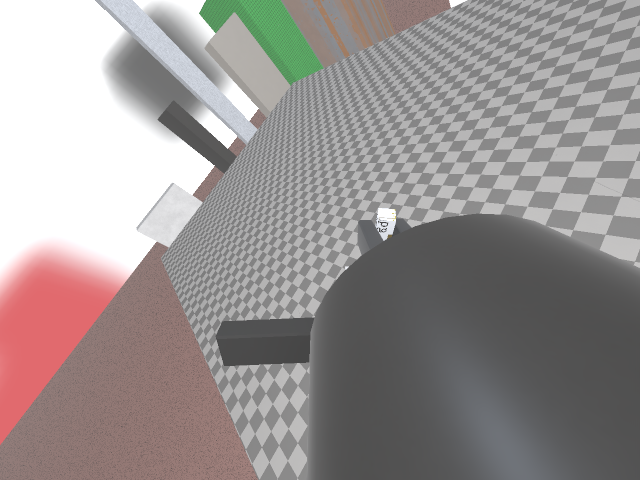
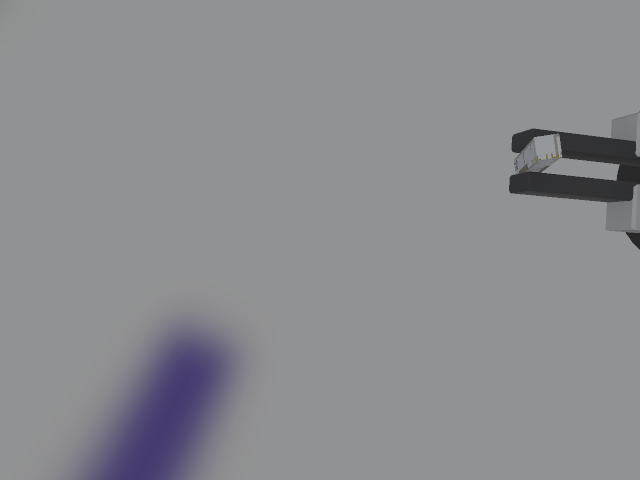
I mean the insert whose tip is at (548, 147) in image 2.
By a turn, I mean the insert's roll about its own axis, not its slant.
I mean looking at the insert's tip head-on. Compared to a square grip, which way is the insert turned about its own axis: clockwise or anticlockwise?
anticlockwise
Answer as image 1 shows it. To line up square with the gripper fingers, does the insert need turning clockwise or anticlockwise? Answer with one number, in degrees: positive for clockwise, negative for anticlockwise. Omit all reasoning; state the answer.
-10
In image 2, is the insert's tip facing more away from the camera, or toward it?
toward
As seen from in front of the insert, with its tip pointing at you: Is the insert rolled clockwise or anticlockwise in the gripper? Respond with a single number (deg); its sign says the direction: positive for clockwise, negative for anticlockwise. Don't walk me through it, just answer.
-10
